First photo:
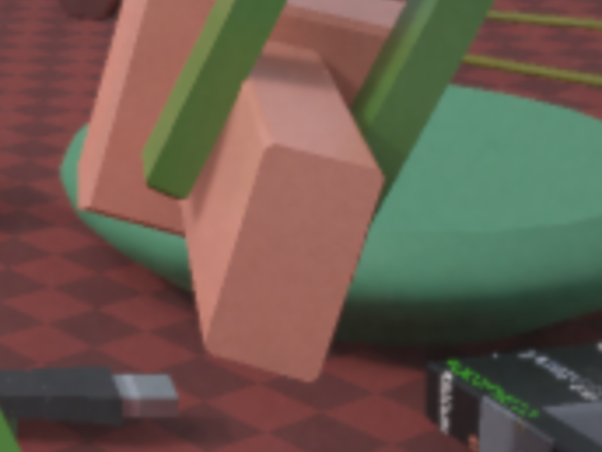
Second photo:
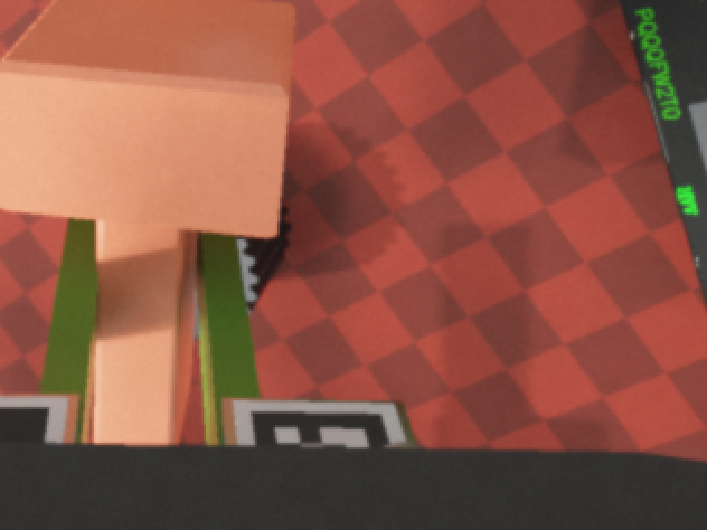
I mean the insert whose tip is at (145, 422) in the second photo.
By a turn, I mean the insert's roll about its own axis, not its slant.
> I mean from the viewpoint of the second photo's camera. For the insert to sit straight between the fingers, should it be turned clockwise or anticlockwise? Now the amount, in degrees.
8.9 deg anticlockwise
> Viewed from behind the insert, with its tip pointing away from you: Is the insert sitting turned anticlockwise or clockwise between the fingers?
clockwise
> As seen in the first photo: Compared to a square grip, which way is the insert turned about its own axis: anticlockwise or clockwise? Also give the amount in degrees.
8.9 deg anticlockwise
